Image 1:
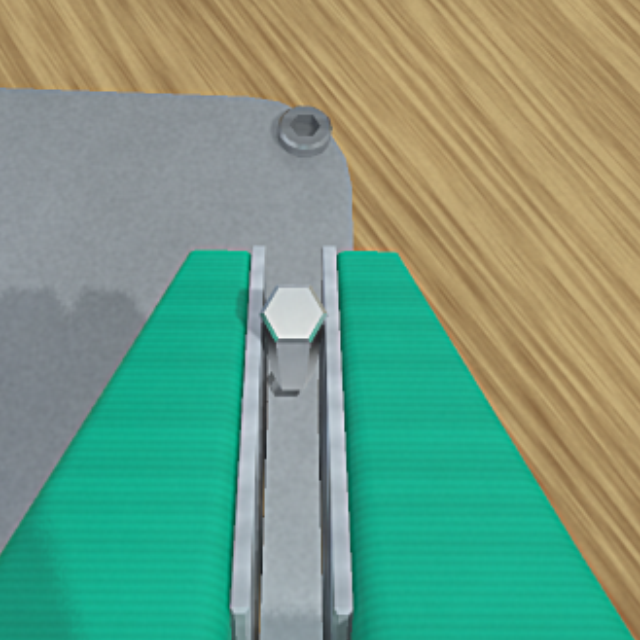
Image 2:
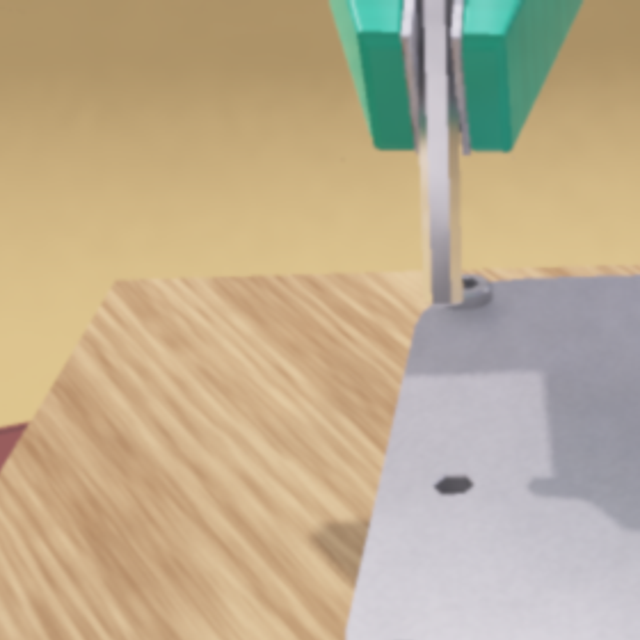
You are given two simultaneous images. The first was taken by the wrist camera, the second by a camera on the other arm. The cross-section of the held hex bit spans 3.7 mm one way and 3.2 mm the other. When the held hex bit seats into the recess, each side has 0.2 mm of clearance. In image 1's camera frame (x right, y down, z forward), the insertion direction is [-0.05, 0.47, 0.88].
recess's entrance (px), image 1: [285, 379]
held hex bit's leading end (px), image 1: [293, 371]
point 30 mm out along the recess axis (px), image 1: [302, 231]
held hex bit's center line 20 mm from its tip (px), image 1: [293, 341]
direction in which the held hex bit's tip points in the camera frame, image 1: [0.00, 0.19, 0.98]
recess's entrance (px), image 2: [453, 483]
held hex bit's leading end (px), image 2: [443, 303]
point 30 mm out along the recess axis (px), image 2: [422, 195]
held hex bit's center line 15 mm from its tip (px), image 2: [439, 143]
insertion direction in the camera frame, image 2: [0.01, 0.83, 0.55]
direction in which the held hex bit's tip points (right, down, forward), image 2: [-0.02, 0.96, 0.28]
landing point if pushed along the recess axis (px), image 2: [459, 452]
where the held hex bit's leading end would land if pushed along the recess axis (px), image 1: [285, 435]

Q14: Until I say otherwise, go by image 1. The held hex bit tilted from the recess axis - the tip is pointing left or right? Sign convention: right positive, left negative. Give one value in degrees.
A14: +1

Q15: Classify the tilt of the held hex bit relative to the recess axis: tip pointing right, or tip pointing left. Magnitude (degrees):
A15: 1° right

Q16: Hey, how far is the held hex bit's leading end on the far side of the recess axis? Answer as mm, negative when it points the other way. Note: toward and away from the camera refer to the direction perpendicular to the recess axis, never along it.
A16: -6

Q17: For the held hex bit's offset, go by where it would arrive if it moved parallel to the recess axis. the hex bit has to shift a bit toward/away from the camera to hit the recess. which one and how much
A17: away, 6 mm

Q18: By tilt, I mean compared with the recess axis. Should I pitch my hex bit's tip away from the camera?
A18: No.

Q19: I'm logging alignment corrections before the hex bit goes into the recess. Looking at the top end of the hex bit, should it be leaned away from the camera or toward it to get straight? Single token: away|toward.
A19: away
